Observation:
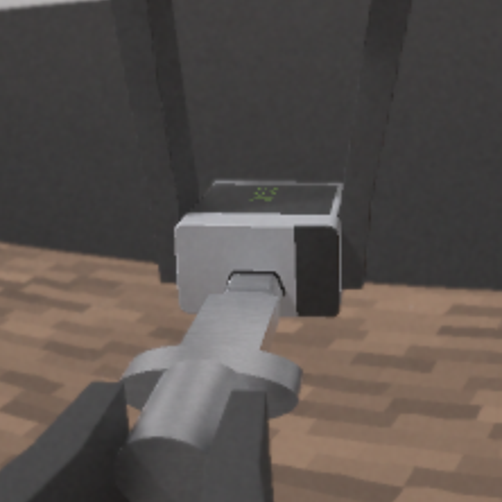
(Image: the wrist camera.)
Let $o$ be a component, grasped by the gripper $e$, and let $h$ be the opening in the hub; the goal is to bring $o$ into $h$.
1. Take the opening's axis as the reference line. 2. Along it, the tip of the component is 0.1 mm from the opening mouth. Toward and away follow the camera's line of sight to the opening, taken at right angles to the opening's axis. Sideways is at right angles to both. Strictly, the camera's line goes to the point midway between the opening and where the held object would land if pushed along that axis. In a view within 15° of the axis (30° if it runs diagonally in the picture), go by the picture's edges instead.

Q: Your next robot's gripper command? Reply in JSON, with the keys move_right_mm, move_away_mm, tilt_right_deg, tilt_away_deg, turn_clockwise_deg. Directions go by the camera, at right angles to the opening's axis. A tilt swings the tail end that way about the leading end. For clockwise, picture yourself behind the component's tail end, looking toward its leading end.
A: {"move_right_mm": 0.0, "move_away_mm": 0.0, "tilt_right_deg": 0, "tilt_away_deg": 0, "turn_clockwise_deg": 0}
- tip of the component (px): (254, 284)
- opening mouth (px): (254, 284)
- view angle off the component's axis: 22°
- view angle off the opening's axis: 22°
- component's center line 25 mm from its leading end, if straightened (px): (237, 323)
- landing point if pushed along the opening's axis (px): (254, 284)
